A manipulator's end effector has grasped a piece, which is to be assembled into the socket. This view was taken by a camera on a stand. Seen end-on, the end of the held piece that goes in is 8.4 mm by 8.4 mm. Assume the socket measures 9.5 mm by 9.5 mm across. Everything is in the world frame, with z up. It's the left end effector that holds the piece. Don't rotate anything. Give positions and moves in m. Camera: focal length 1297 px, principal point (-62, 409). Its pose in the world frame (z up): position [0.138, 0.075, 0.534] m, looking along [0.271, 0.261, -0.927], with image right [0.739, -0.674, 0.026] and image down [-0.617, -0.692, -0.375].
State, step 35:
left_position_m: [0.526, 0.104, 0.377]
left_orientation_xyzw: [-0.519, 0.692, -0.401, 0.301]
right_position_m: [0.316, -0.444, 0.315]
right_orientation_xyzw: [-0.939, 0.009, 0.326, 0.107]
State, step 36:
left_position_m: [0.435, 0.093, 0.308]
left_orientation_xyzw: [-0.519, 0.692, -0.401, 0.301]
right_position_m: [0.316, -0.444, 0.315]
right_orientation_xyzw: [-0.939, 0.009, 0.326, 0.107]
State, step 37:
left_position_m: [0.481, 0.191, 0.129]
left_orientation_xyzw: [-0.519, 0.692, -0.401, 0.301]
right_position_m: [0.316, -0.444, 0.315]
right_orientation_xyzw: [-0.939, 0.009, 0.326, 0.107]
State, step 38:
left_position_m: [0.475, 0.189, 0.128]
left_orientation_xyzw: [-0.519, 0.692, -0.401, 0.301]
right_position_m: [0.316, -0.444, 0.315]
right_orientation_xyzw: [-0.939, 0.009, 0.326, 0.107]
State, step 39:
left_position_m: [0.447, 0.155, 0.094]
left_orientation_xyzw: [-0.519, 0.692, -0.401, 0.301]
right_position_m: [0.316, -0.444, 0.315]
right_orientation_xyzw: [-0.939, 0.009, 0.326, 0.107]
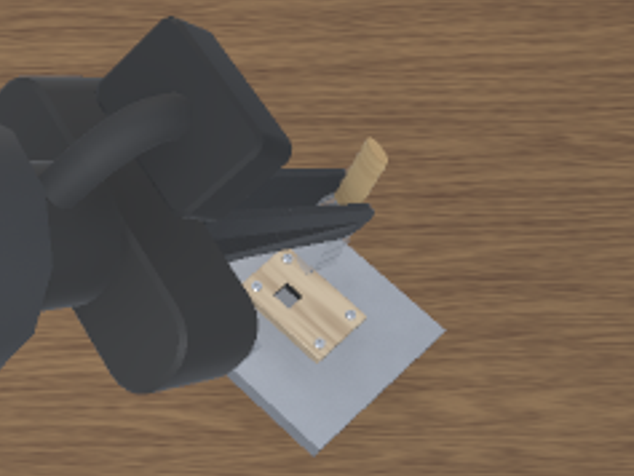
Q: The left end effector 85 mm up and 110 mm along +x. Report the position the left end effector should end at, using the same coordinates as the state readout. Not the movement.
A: [0.557, 0.155, 0.179]
